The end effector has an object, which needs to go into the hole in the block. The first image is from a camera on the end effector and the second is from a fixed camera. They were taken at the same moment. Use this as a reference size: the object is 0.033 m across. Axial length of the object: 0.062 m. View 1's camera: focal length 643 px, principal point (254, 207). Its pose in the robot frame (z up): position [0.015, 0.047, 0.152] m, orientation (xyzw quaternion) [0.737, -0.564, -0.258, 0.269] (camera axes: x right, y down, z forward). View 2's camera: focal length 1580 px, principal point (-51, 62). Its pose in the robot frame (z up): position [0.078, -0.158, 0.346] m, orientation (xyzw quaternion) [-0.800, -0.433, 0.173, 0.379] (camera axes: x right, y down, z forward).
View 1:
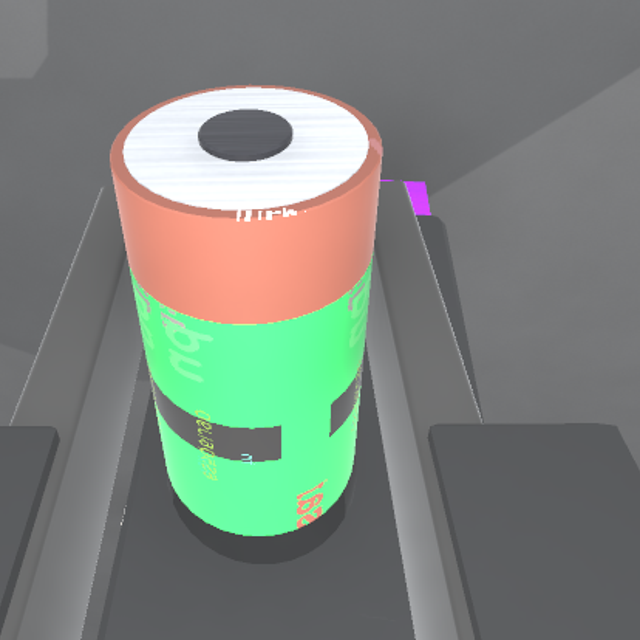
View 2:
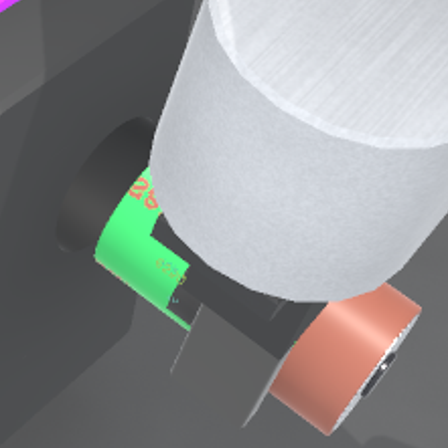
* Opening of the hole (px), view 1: (261, 461)
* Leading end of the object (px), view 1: (259, 444)
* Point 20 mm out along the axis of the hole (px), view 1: (265, 406)
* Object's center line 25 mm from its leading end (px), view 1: (255, 345)
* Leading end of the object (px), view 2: (140, 200)
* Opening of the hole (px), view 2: (107, 185)
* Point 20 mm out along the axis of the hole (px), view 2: (179, 232)
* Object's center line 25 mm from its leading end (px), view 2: (233, 268)
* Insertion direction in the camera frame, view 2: [-0.73, -0.48, 0.49]
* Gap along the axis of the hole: 9 mm
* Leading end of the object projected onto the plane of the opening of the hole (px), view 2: (109, 180)
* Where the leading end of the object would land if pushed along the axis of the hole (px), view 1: (258, 466)
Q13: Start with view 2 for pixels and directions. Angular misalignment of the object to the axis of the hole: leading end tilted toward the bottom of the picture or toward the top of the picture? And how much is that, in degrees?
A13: 3° up
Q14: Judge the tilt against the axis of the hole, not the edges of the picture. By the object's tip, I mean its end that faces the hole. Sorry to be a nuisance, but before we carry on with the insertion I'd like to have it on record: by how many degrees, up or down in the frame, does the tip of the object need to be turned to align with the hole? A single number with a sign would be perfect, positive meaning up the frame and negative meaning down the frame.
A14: -3°
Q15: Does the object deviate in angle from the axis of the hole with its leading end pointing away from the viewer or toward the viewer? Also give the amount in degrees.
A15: 9° toward
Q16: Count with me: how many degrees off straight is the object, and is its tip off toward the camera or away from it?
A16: 9 degrees, toward the camera.
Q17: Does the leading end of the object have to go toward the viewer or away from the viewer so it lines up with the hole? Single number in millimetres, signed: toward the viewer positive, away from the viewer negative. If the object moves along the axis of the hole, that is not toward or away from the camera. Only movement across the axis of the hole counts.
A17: 0
